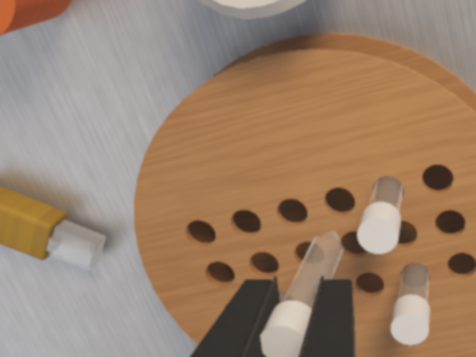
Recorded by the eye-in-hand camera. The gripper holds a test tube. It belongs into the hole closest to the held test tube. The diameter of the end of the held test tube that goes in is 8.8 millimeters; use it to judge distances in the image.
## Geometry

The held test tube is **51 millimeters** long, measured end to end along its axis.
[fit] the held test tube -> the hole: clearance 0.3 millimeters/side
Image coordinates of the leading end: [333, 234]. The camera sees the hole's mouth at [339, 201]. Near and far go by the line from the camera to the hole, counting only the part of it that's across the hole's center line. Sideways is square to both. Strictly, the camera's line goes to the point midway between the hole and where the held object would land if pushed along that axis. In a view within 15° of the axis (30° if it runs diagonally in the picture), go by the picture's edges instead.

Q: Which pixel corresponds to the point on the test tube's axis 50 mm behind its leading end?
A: [284, 342]
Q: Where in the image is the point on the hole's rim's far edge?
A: [335, 214]
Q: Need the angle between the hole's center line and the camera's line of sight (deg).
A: 27°
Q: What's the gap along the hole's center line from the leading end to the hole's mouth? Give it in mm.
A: 12.7 mm
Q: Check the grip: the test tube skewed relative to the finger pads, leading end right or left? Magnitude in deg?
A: right, 5°
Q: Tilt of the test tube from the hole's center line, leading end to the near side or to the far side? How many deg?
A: near side, 1°
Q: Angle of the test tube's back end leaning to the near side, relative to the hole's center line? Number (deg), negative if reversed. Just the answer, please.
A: -1
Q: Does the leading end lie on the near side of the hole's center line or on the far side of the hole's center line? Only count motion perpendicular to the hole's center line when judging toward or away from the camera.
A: far side
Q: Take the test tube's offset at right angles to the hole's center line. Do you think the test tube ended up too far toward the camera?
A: No
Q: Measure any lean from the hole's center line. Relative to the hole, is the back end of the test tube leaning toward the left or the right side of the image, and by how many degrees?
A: Toward the left side, 2 degrees
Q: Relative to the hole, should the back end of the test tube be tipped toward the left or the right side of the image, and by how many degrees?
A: Toward the right side, 2 degrees
